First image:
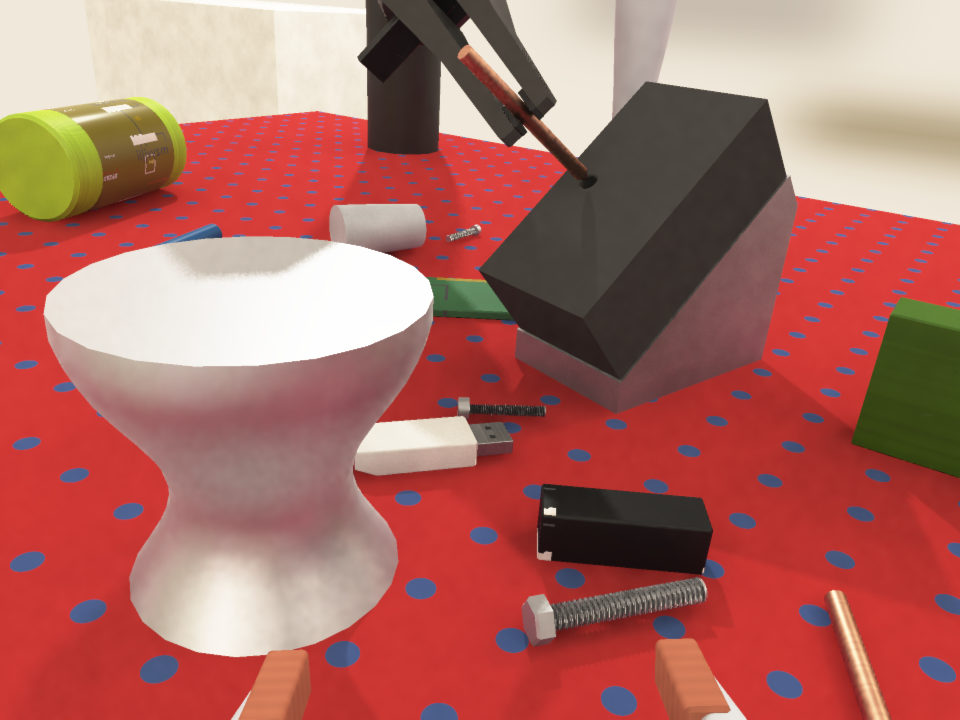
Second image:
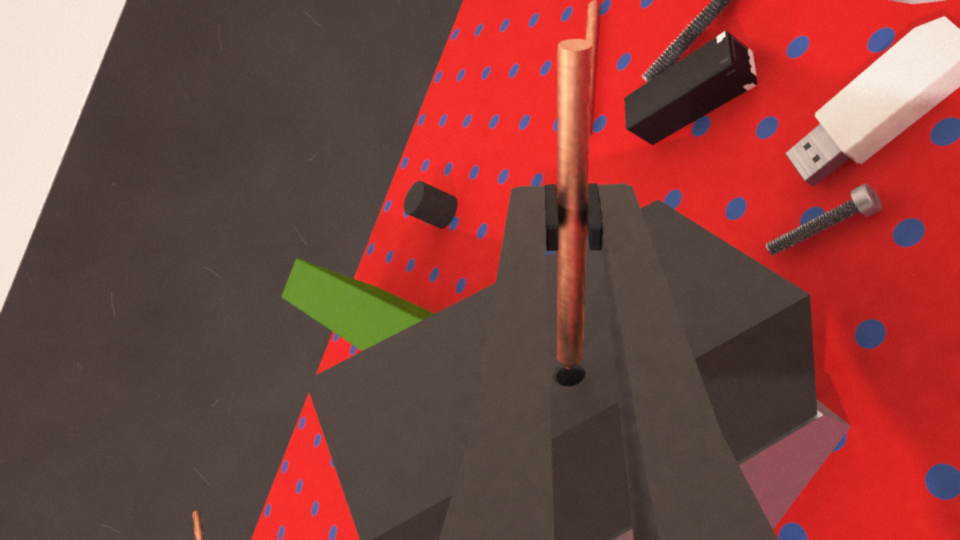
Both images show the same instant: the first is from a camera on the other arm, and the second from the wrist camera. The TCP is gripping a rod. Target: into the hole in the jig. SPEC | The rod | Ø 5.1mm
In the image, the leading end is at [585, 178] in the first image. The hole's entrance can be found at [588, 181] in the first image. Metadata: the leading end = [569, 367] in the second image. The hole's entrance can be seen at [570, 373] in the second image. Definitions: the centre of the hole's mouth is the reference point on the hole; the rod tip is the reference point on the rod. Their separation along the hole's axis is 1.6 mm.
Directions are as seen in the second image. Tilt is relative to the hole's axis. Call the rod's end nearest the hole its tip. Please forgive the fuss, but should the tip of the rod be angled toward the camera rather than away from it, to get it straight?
Yes

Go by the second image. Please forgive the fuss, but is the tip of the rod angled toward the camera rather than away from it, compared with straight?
No

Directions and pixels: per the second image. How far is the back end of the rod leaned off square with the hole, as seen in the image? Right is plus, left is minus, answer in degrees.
13°

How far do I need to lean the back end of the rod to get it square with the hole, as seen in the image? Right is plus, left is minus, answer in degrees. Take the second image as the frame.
-13°
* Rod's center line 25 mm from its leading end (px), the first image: [544, 135]
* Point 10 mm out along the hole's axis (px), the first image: [577, 160]
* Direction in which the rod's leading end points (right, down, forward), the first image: [0.64, 0.43, 0.64]
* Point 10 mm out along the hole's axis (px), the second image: [558, 337]
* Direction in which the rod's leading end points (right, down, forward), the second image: [0.06, 0.81, 0.58]
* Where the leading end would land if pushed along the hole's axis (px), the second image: [571, 372]
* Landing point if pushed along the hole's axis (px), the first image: [587, 181]

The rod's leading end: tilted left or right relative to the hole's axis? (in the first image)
Right
